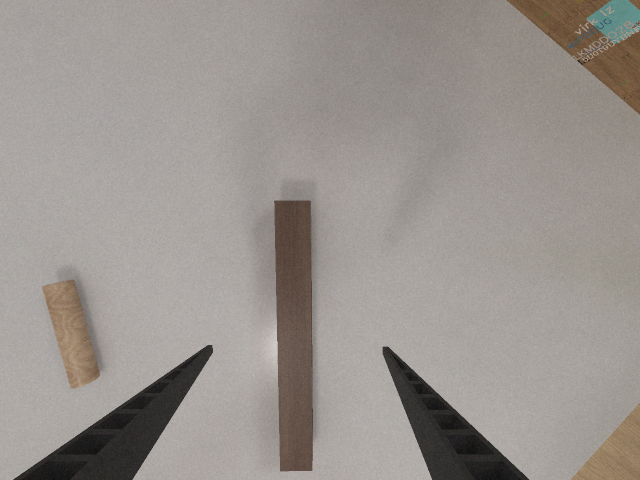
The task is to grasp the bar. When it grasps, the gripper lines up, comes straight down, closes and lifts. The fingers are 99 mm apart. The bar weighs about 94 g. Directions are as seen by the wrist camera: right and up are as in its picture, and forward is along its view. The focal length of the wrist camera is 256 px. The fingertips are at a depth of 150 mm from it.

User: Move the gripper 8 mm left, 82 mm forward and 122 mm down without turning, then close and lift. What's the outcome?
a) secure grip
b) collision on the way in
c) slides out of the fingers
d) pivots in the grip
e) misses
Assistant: a
